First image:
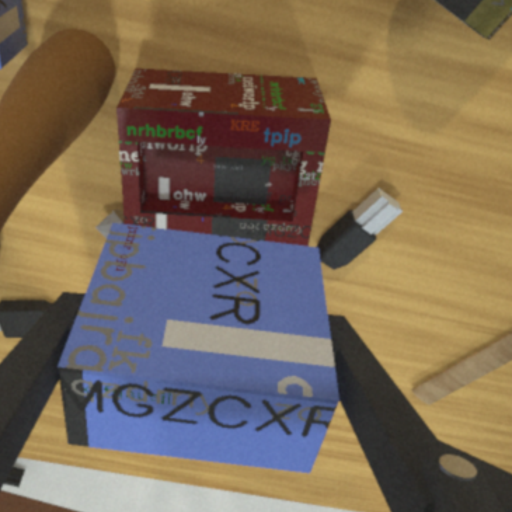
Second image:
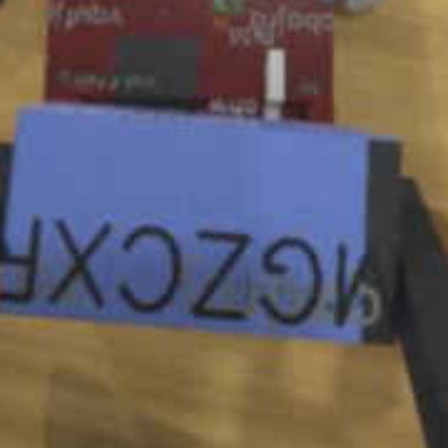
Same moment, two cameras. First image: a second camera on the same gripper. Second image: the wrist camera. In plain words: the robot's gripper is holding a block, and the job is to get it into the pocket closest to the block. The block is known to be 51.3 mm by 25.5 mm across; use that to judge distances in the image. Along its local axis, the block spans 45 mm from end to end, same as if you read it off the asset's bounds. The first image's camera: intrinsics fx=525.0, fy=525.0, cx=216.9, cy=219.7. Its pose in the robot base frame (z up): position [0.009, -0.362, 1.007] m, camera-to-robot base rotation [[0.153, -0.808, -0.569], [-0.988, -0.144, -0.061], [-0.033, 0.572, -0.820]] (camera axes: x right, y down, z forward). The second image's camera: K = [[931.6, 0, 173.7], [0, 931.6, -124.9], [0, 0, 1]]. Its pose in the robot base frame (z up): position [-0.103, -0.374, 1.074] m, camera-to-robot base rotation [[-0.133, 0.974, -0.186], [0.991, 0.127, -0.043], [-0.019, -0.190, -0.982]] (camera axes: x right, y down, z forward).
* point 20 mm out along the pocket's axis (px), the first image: (216, 217)
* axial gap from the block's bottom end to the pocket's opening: 44.8 mm
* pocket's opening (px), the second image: (189, 160)
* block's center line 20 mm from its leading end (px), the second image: (196, 201)
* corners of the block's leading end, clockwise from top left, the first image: (115, 223), (315, 247), (297, 315), (116, 293)
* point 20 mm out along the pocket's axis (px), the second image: (189, 171)

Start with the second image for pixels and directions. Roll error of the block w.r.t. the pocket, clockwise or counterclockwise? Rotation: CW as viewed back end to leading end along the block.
clockwise

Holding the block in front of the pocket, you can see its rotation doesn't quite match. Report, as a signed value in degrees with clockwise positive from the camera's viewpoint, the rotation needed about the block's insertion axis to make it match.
-3 degrees
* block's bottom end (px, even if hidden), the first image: (211, 271)

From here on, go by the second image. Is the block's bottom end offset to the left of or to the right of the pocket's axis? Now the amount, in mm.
0.5 mm right

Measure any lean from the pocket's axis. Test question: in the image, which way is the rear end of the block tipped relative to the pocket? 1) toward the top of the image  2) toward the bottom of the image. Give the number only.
1

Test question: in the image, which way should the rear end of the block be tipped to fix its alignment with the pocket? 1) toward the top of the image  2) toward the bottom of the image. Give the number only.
2

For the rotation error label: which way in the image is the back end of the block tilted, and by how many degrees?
Right, 2°

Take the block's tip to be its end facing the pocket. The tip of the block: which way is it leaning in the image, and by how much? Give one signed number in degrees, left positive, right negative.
2°
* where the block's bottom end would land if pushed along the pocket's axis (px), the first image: (216, 183)
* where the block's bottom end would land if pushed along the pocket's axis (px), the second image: (191, 159)
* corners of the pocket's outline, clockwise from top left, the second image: (74, 94), (308, 100), (308, 227), (68, 220)
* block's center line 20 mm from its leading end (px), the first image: (204, 329)
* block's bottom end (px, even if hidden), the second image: (191, 187)
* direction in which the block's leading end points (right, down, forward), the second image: [-0.02, 0.22, 0.98]
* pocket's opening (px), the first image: (218, 183)
